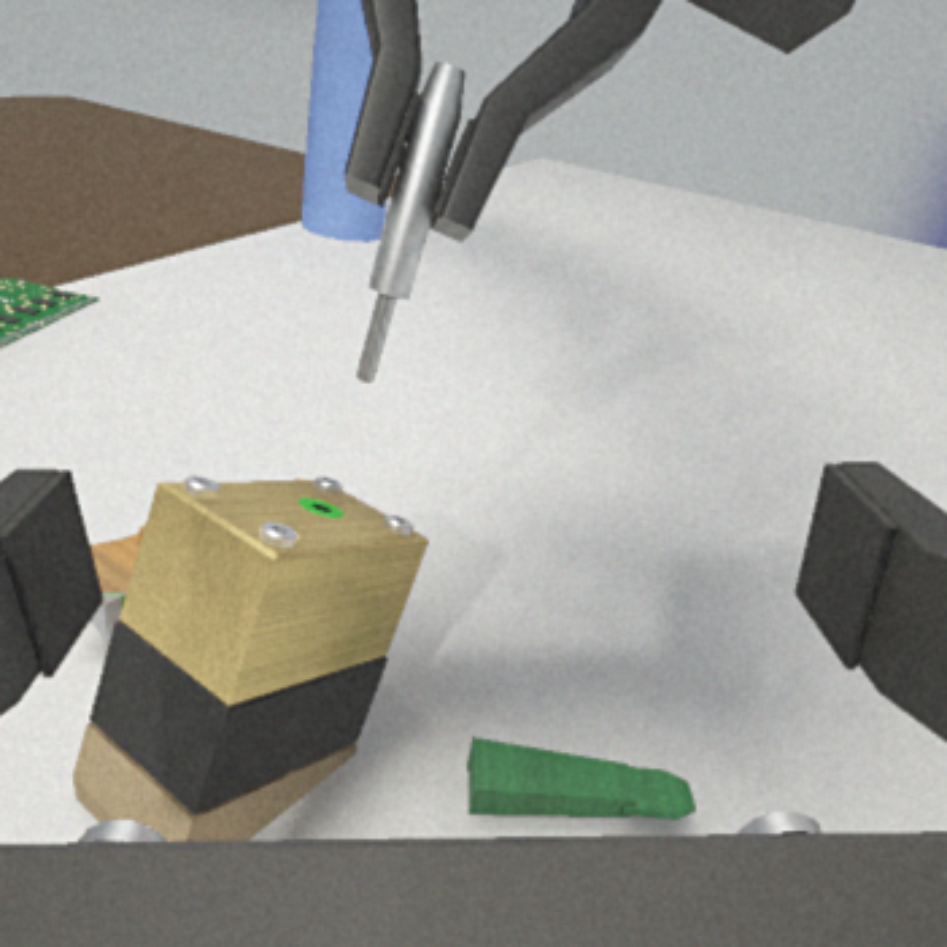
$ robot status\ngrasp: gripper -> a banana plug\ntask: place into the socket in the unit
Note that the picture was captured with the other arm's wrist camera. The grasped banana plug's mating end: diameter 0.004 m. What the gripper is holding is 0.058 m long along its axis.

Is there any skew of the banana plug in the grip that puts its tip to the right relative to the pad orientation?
Yes
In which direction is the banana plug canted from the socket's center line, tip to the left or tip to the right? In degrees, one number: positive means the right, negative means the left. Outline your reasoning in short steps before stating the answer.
Tip at (364, 381)
50 mm back along its center line: (437, 116)
If it were straight, that would be at (449, 125)
The difference has a component of 13.9 px to the left
At about 5.6 px/mm, that's 13.9 / 5.6 = 2.5 mm
Its rear end leans asin(2.5 / 50) = 3° that way, so its tip points to the right
So: 3
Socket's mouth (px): (321, 508)
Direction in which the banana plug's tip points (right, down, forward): [-0.30, 0.88, 0.36]
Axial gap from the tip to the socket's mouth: 27.6 mm
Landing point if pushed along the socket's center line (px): (322, 505)
